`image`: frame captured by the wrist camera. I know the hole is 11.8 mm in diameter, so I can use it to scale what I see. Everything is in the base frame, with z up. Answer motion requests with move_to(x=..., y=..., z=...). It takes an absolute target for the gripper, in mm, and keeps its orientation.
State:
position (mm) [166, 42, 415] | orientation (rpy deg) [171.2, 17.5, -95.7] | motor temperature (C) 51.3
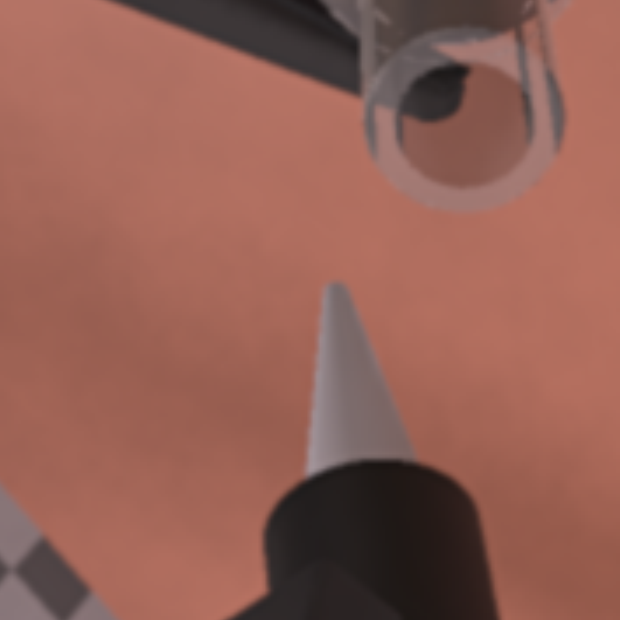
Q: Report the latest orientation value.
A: [171.2, 17.5, -95.7]
